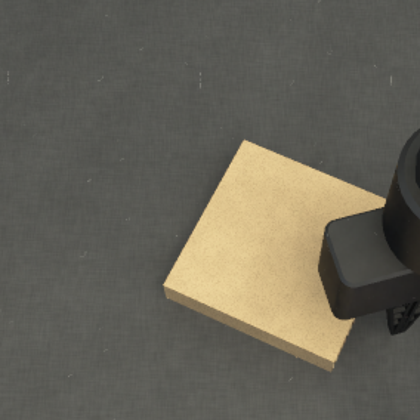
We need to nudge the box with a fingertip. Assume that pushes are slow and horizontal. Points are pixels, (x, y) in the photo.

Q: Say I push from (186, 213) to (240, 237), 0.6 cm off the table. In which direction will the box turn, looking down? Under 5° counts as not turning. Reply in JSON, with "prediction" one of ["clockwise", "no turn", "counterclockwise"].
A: {"prediction": "no turn"}
